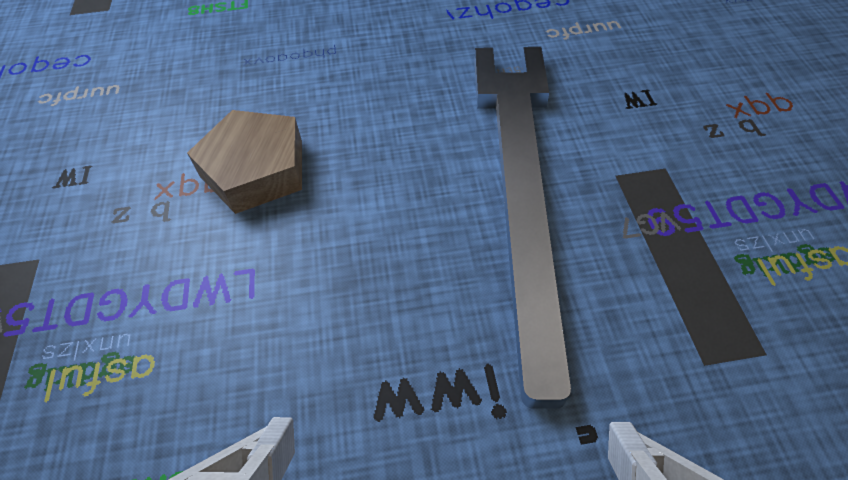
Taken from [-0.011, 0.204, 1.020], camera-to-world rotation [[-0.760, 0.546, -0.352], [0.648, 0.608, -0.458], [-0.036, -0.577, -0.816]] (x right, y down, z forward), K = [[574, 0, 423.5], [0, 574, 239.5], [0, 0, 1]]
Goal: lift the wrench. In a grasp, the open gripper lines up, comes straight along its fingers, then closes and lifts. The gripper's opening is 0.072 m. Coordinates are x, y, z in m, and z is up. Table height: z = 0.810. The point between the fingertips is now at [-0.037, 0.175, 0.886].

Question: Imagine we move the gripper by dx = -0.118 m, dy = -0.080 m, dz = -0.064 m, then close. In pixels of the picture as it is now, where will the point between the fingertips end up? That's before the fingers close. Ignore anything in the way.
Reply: [525, 172]

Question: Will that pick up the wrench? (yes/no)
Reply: no
